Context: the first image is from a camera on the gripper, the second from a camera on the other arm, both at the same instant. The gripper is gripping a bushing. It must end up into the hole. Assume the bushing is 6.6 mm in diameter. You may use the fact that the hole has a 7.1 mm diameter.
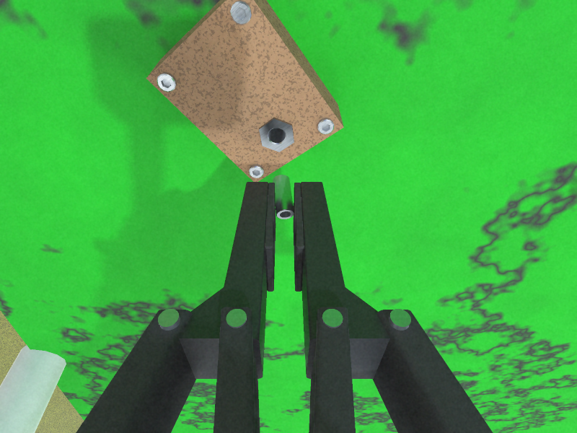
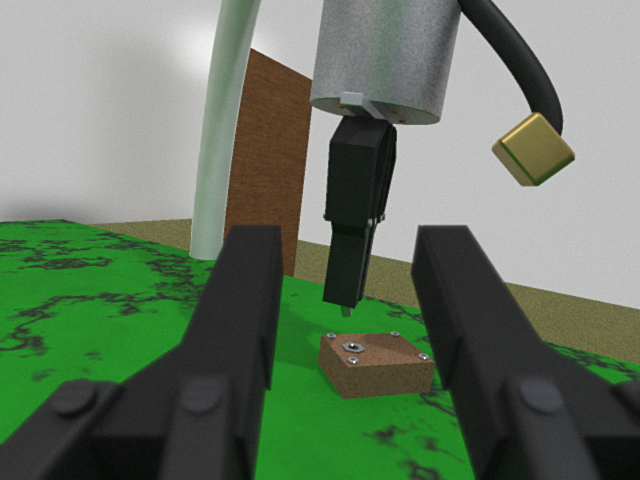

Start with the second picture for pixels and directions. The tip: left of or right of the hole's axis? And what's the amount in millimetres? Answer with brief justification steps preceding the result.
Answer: Tip at (346, 315), hole at (353, 347)
Gap along the axis ≈ 21.3 mm
Pushed straight in, it lands at (342, 345)
Its miss has a component of 10.6 px left
Scale that way ≈ 1.51 px/mm
Offset = 10.6 / 1.51 = 7.0 mm
Answer: 7.0 mm left
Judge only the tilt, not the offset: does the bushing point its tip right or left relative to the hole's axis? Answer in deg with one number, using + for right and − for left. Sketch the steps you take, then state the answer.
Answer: Tip at (346, 315)
10 mm back along its center line: (344, 301)
If it were straight, that would be at (348, 300)
The difference has a component of 4.0 px left
At about 1.53 px/mm, that's 4.0 / 1.53 = 2.6 mm
Its rear end leans asin(2.6 / 10) = 15° that way, so its tip points right
Answer: 15
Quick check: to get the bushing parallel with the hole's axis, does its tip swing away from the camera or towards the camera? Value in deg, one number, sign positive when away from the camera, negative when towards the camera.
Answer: -3
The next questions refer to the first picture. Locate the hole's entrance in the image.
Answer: (276, 136)
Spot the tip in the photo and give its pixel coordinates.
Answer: (281, 180)
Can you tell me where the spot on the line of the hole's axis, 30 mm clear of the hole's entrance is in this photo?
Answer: (275, 179)
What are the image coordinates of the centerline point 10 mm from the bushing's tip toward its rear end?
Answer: (283, 201)
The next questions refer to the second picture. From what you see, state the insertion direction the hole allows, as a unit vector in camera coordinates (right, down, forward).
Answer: [-0.12, 0.98, 0.16]
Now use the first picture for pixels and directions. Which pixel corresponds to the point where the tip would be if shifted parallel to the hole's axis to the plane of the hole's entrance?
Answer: (281, 150)
